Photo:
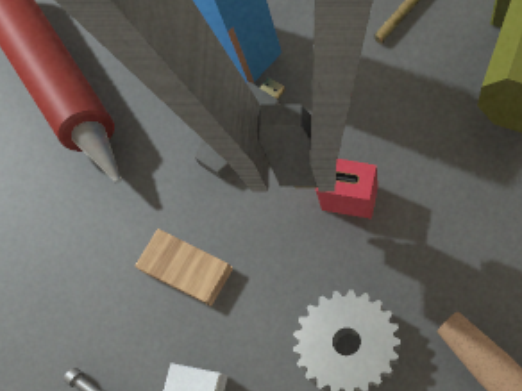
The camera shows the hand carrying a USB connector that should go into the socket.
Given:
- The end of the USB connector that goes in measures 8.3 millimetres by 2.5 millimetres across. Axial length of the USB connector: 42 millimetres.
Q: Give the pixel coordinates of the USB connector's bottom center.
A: (305, 185)

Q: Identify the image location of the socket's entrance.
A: (346, 177)

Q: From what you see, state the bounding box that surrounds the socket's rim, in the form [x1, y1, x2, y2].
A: [333, 172, 358, 183]

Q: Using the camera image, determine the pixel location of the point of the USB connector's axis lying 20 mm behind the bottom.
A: (295, 156)

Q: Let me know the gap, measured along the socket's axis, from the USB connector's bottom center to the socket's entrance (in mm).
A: 4

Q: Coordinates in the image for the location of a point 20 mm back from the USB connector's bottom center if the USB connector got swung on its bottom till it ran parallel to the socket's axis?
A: (294, 154)

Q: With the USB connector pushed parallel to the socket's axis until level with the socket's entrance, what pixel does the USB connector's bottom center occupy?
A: (307, 190)

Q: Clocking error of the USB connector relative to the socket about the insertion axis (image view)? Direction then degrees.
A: CCW 10 deg

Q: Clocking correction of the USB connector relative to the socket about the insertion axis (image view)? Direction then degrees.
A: CW 10 deg

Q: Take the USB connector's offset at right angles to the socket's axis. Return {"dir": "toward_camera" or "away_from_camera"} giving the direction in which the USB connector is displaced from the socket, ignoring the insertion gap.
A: {"dir": "toward_camera"}

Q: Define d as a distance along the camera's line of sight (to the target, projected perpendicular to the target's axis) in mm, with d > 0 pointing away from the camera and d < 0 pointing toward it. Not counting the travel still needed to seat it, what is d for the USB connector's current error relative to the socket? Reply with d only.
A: -1

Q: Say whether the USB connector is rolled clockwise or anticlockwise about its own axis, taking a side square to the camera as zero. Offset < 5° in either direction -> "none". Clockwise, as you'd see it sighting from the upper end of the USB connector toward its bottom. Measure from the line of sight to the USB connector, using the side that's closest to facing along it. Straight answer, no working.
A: Clockwise

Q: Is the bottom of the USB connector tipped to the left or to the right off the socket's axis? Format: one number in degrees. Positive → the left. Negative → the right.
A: 0
